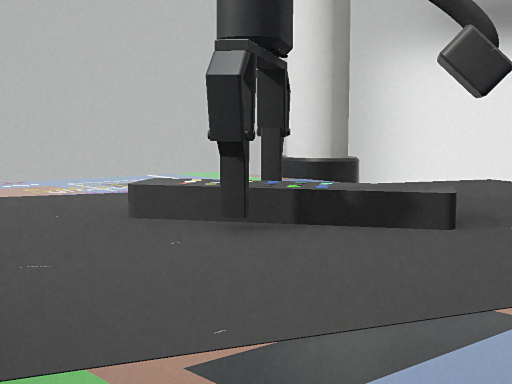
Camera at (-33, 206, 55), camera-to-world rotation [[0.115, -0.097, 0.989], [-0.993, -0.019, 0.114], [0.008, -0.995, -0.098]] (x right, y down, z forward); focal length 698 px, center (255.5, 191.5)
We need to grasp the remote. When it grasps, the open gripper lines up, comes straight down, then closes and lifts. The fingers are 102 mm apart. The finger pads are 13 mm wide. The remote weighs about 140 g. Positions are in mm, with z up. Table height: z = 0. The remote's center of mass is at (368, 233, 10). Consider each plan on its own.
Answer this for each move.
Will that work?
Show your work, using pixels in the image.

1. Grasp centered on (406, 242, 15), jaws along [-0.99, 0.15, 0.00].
Open fingertips: (258, 193) and (296, 179)
Their height above the table: 15 mm
Way in: a finger hits the remote at (264, 189).
Answer: No.

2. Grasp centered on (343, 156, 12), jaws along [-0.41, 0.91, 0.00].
Open fingertips: (342, 207) and (511, 202)
Their height above the table: 12 mm
Way in: clear.
The fingers overlap it by 7 mm from their tips.
They meet a corner or a slope.
That's too steep for friction to hold.
Answer: No.
